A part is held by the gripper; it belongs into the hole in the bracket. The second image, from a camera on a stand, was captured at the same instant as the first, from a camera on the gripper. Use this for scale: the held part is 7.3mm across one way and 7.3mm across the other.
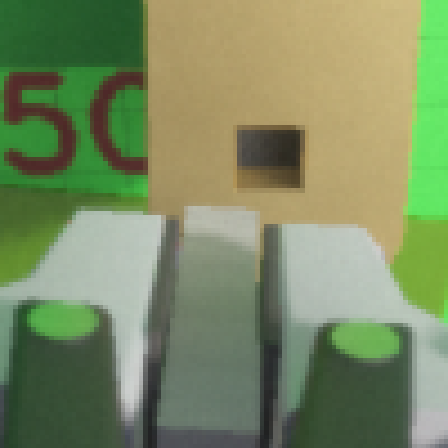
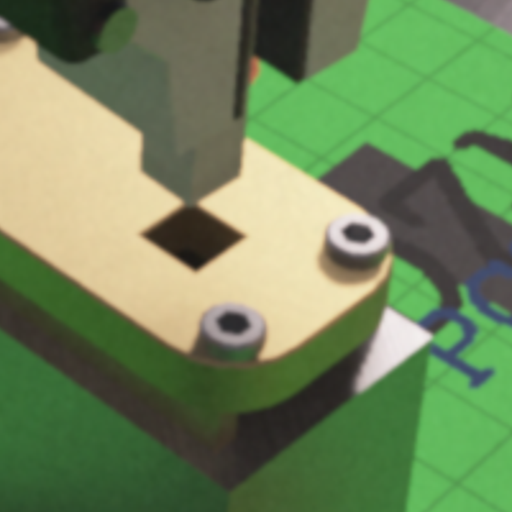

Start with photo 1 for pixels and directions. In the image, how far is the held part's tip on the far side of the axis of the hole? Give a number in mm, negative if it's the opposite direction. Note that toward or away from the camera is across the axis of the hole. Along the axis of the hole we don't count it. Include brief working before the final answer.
Photo 1: tip at (220, 239), hole at (269, 160)
Photo 2: tip at (190, 174), hole at (192, 235)
Let g be the gap along the axis, d the offset away from photo 1's camera, and s the offset to the right in photo 1
s ≈ -5.2 mm
In photo 1 it looks 8.0 mm out along the axis: 0.4 g + 0.92 d + 0.05 s = 8.0
In photo 2 it looks 6.1 mm out along the axis: 0.75 g - 0.42 d + 0.52 s = 6.1
Solving: g = 13.5 mm, d = 3.1 mm
=> +3.1
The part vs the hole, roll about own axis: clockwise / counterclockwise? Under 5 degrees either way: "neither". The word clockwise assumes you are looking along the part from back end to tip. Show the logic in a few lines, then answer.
Across its tip, its midline runs from (185, 237) to (255, 241)
Matched to the hole, that would run from (185, 238) to (255, 239)
So it's rolled about 3° clockwise
=> neither
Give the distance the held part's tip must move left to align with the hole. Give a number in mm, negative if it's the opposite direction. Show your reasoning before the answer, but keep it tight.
Tip at (220, 239), hole at (269, 160)
Gap along the axis ≈ 13.5 mm
Pushed straight in, it lands at (223, 185)
Its miss has a component of 45.4 px left
Scale that way ≈ 8.68 px/mm
Offset = 45.4 / 8.68 = 5.2 mm
=> -5.2
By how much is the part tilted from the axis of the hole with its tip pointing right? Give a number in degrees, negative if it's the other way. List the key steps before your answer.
Tip at (220, 239)
30 mm back along its center line: (208, 416)
If it were straight, that would be at (208, 416)
The difference has a component of 0.0 px right
At about 12.8 px/mm, that's 0.0 / 12.8 = 0.0 mm
Its back end leans asin(0.0 / 30) = 0° that way
=> 0
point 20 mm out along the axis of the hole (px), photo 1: (272, 241)
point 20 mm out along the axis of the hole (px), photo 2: (205, 86)
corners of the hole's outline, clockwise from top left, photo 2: (140, 234), (190, 200), (245, 236), (195, 270)
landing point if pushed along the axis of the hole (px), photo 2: (182, 274)
